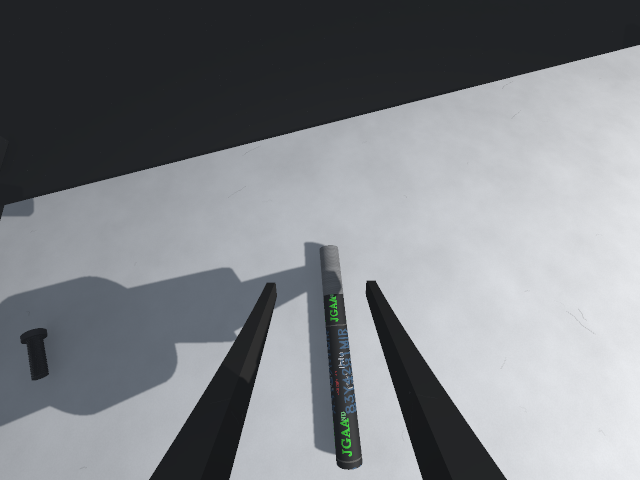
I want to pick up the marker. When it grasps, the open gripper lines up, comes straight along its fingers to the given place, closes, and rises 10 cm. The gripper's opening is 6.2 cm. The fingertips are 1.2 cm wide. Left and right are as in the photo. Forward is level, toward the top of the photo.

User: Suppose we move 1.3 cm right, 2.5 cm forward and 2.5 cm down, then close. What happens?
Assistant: It's held firmly, and lifts cleanly.

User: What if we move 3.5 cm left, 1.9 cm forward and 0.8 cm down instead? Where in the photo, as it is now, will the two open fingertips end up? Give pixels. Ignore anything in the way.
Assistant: (234, 266) and (315, 264)

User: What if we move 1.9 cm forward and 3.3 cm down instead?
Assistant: (285, 274) and (357, 272)

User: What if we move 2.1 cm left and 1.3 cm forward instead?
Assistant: (248, 270) and (335, 268)

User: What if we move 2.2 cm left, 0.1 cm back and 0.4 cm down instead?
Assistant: (246, 290) and (333, 288)

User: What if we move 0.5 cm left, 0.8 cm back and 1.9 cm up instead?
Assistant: (261, 296) and (365, 293)
